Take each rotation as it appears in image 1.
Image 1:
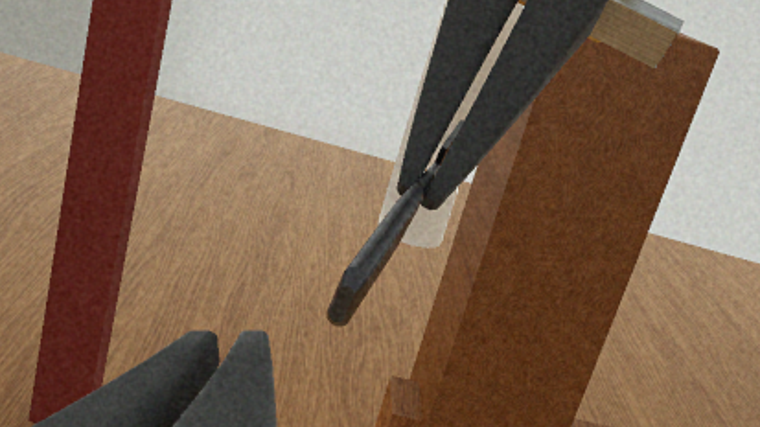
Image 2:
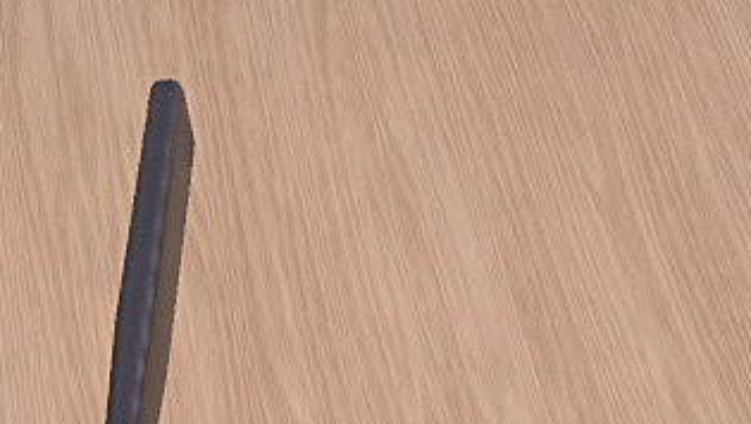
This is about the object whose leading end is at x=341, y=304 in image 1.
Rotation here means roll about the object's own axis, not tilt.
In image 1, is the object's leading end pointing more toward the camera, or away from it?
Toward

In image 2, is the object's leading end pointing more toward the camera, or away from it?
Away
